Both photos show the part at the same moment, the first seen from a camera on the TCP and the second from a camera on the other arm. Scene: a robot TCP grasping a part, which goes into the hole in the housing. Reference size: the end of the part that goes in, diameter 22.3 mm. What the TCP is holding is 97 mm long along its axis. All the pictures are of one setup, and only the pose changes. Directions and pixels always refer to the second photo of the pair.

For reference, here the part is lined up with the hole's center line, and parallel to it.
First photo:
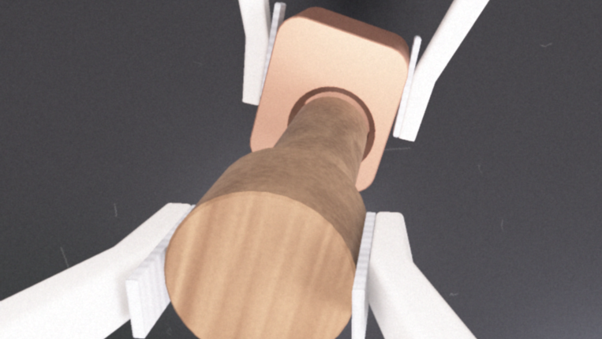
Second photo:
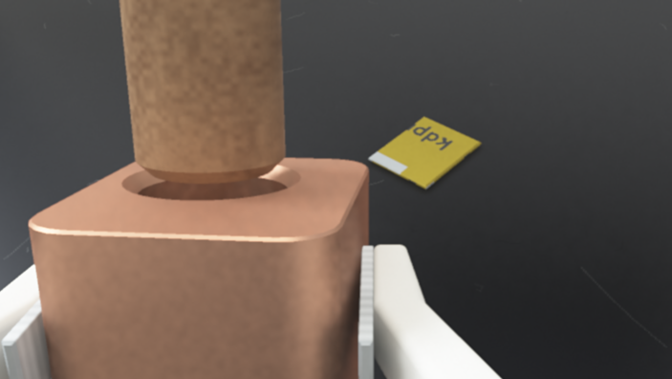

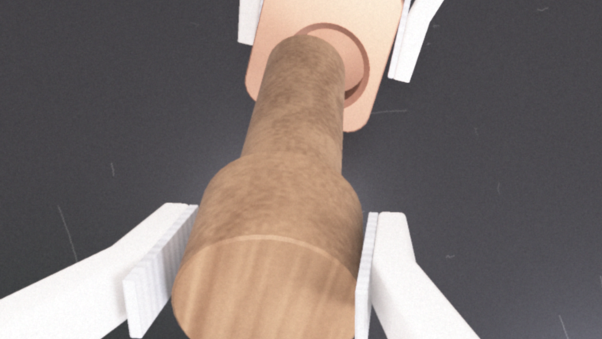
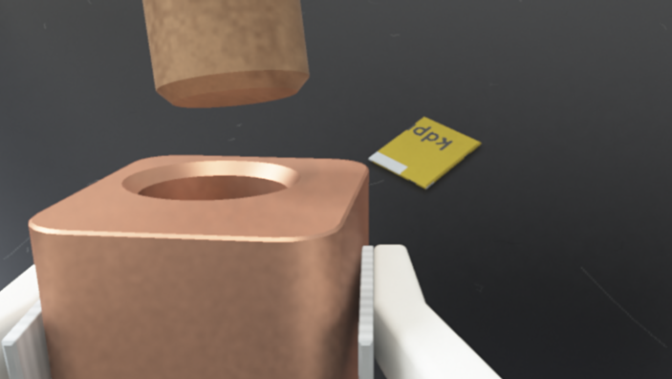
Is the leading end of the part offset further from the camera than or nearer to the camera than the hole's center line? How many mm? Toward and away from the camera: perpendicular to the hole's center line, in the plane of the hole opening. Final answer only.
1.5 mm nearer

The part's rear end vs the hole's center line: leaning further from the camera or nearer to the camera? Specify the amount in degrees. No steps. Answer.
14° further

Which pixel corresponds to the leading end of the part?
(235, 98)

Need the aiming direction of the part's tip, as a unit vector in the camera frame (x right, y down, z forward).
[0.12, 0.99, 0.11]

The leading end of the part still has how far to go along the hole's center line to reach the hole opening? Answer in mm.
12.2 mm

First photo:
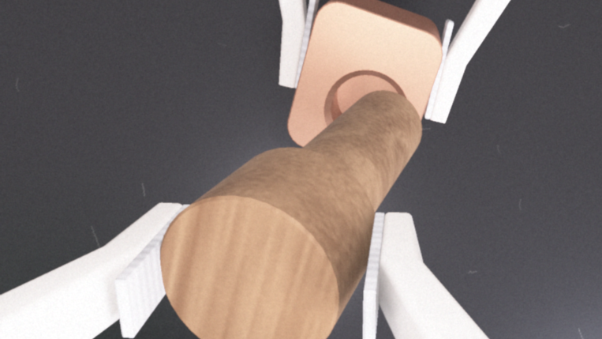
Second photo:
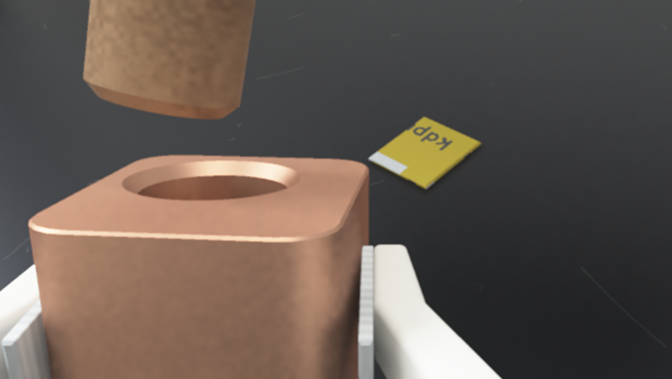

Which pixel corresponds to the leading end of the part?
(162, 104)

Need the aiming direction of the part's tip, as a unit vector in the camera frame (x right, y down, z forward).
[-0.20, 0.93, 0.29]

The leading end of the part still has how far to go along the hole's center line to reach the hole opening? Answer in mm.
11.2 mm
